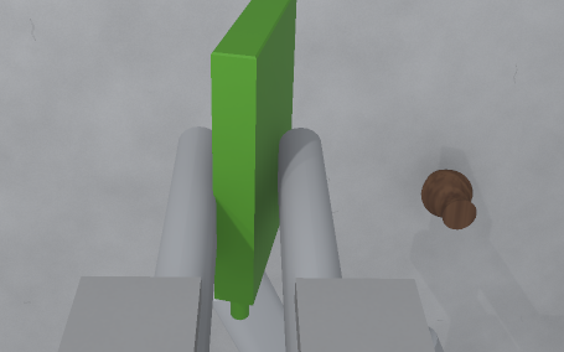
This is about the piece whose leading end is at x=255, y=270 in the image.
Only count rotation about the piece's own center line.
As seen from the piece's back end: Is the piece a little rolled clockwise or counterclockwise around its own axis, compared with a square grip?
Clockwise
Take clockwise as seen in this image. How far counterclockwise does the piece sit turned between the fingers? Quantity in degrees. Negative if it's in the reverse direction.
-13.4
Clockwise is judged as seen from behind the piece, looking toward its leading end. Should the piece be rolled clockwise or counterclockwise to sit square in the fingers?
Counterclockwise
